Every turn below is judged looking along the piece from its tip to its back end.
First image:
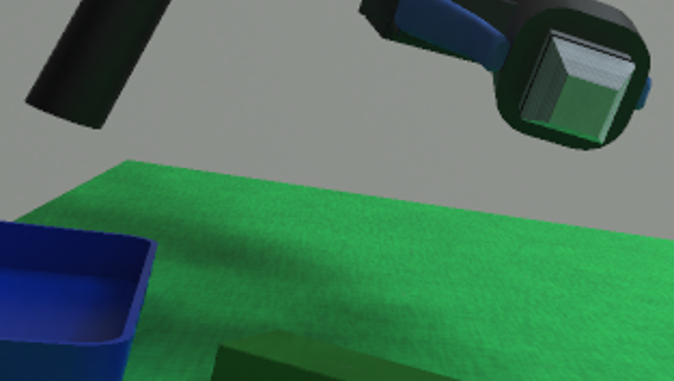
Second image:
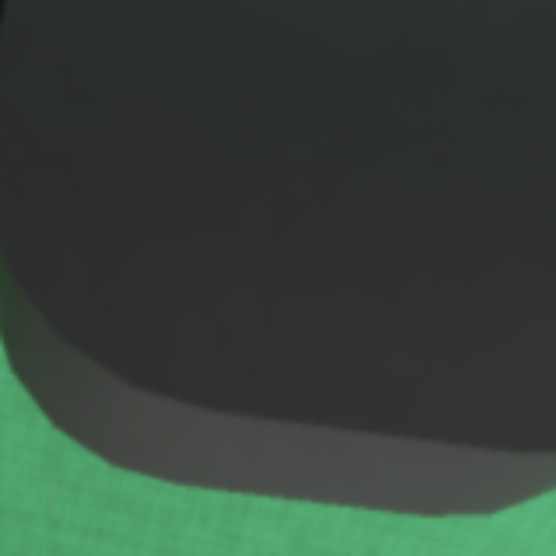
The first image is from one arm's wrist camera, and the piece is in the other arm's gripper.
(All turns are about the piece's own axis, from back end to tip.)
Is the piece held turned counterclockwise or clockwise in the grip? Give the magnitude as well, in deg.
0°
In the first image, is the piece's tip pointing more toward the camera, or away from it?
toward
